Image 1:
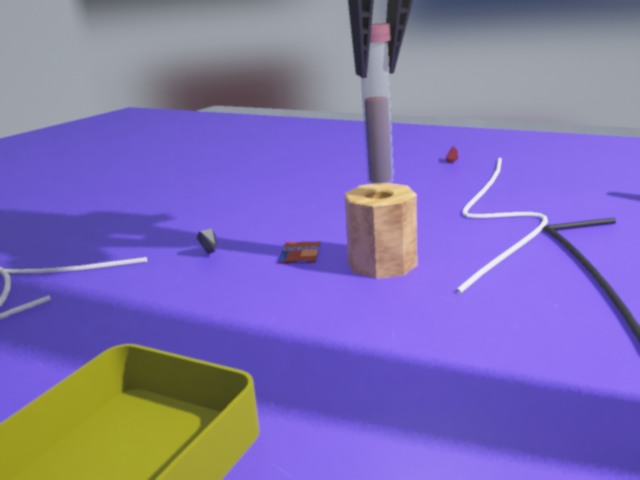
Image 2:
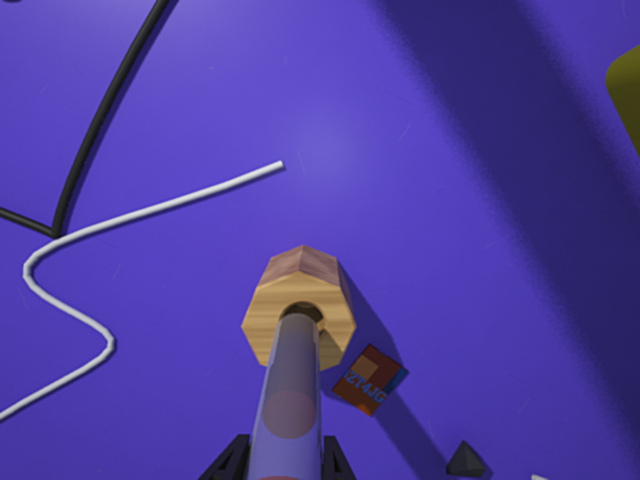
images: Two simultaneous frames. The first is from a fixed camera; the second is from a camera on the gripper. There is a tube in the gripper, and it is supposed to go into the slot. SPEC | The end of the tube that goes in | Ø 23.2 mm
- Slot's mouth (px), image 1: (378, 194)
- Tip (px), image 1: (380, 181)
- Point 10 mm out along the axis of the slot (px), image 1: (378, 183)
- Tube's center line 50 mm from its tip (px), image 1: (377, 124)
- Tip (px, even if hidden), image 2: (296, 333)
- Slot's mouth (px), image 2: (303, 324)
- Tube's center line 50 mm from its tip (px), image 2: (292, 383)
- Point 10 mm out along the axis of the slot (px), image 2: (302, 332)
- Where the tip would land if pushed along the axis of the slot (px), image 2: (298, 324)
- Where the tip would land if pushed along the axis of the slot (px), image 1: (380, 193)
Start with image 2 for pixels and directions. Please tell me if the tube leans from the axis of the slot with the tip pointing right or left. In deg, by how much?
Left, 1°
